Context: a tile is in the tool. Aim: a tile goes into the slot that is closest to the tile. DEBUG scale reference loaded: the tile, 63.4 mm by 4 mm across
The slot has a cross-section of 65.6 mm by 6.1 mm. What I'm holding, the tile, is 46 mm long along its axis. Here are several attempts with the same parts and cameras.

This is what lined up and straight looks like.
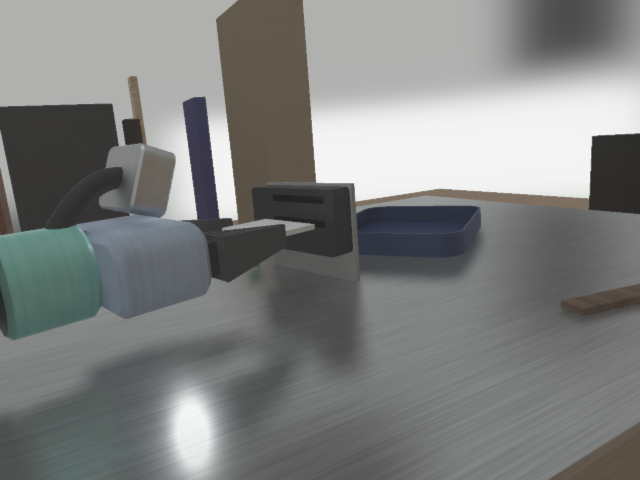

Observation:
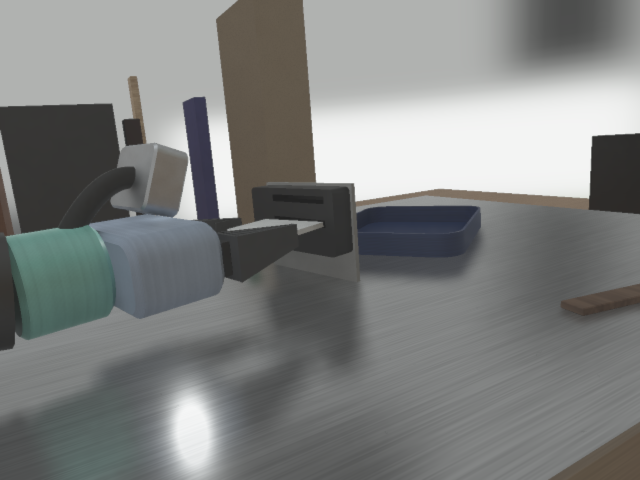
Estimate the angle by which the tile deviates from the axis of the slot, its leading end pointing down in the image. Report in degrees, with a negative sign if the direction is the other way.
-2
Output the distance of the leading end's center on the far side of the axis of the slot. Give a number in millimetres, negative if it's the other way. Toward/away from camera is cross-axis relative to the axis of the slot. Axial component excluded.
0.1
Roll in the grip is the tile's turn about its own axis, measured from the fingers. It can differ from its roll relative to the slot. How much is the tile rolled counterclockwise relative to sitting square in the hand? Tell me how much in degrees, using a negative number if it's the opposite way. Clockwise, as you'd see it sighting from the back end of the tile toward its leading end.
0
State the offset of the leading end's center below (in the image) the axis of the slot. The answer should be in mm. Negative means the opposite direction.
0.0
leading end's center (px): (293, 222)

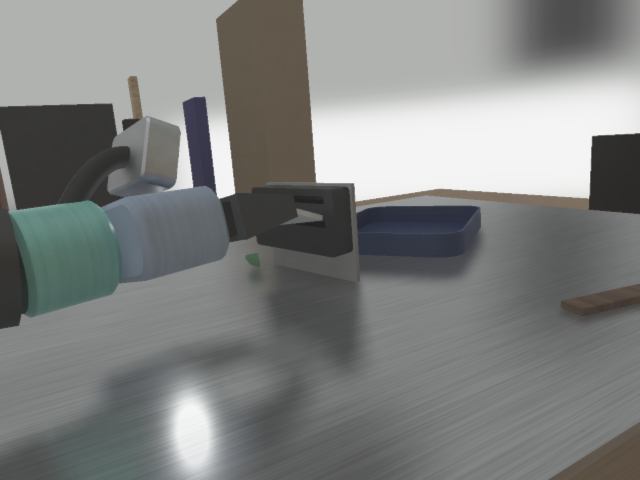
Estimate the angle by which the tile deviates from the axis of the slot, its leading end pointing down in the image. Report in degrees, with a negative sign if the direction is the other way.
20
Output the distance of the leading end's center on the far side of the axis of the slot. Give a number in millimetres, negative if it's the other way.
-3.9
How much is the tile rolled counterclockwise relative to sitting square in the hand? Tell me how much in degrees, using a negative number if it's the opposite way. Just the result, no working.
-4
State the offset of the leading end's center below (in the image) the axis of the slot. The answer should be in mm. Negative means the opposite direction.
-0.8
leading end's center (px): (296, 220)
